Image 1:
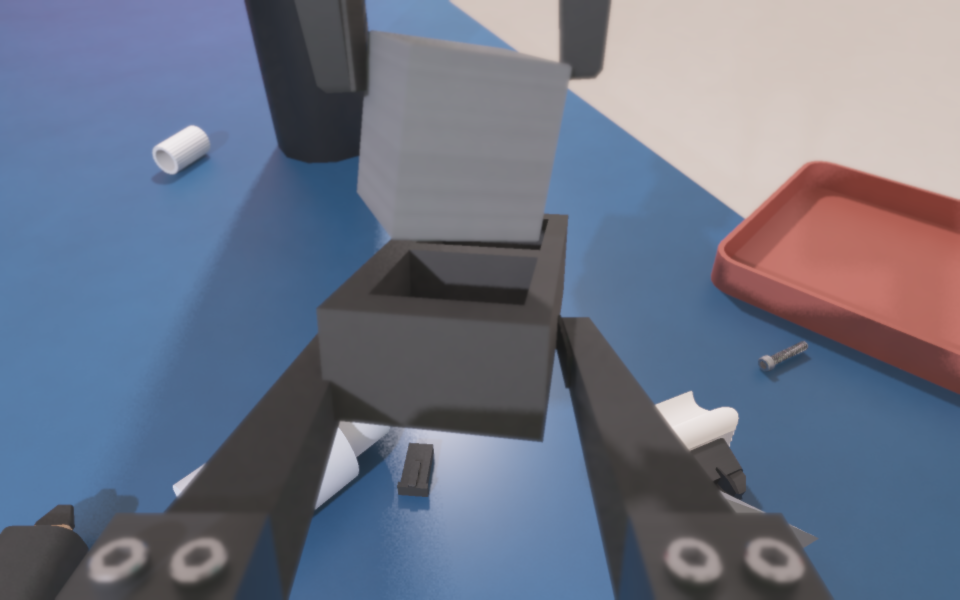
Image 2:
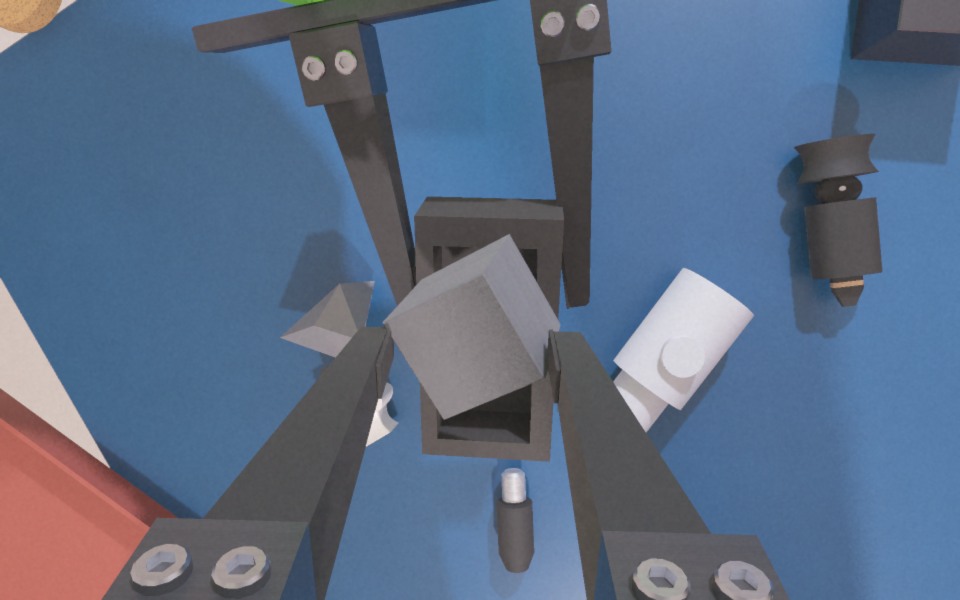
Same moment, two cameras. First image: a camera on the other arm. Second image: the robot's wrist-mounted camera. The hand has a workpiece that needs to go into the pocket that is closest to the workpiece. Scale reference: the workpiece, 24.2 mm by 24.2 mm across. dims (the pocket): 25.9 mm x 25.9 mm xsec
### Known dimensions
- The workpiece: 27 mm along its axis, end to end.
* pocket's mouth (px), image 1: x=460, y=274
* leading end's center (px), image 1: x=443, y=217
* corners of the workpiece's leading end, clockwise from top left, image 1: x=357, y=193, x=482, y=199, x=538, y=242, x=391, y=240
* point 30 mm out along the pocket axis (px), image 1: x=460, y=99
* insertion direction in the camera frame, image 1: [-0.01, 0.93, 0.37]
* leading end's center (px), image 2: x=490, y=301
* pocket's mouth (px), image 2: x=484, y=296
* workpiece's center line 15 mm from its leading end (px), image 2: x=476, y=326
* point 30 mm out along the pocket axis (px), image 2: x=473, y=350
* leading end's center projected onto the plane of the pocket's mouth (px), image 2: x=493, y=283
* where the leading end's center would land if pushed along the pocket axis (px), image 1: x=443, y=279
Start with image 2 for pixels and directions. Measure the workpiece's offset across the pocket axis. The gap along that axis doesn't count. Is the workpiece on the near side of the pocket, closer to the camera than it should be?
Yes
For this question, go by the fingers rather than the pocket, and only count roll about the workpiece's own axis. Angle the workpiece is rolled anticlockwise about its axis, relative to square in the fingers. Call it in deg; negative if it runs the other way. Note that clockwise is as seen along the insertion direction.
32
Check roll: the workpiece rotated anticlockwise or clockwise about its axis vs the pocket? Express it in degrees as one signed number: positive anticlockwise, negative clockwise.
31
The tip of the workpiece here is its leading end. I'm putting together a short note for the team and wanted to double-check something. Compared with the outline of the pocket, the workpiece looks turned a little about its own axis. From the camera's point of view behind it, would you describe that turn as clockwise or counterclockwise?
Counterclockwise
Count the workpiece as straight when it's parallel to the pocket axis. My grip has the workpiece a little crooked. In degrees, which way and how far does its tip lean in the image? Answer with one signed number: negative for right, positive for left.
-8°
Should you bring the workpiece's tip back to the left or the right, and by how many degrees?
The left, 8°
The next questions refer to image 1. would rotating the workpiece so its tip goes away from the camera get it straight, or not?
no
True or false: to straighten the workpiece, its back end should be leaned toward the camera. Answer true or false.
false
